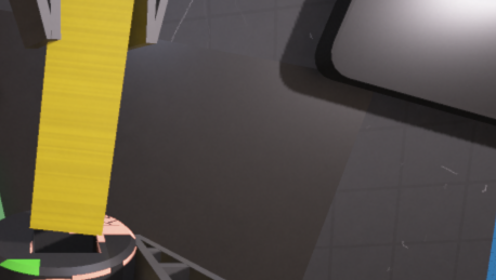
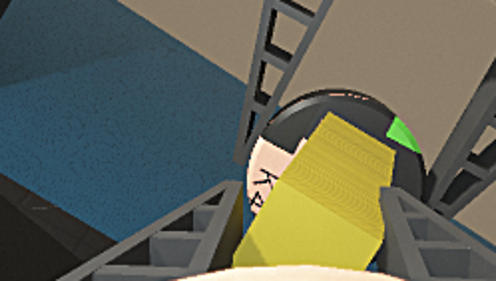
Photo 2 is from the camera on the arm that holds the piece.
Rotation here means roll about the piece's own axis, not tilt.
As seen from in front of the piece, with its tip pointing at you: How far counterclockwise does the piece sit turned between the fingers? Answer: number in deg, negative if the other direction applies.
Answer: +28
